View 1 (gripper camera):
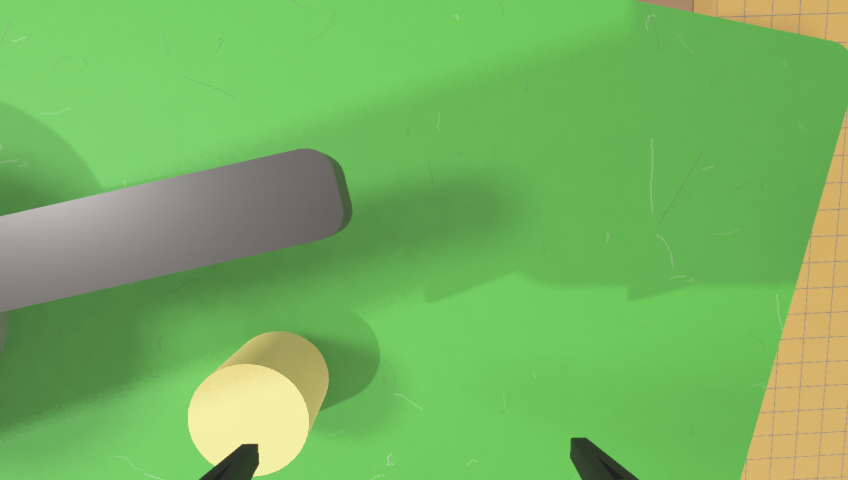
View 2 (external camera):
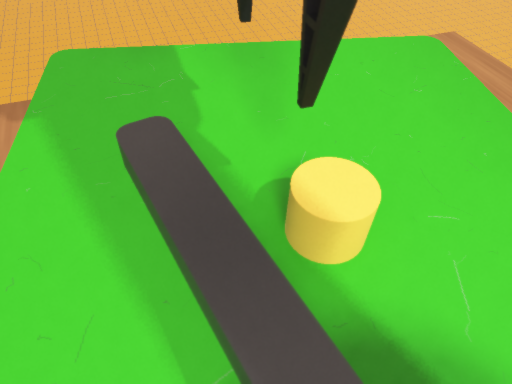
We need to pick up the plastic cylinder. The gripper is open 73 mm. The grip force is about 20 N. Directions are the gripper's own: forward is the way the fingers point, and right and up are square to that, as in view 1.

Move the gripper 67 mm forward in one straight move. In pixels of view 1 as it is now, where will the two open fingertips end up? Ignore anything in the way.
(324, 344) and (505, 342)

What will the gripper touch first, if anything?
The plastic cylinder
